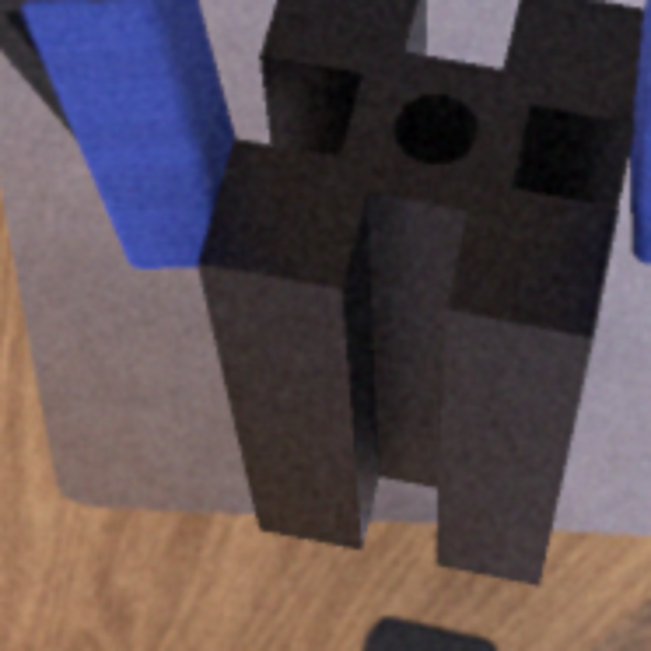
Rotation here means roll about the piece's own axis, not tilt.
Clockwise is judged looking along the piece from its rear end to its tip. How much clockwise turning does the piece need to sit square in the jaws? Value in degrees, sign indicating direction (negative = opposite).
-11

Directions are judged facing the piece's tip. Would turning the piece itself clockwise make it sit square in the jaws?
yes

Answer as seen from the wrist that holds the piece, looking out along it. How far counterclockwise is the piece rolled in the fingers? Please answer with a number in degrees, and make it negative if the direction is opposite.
-11

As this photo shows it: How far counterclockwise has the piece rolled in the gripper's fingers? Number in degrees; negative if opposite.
-11
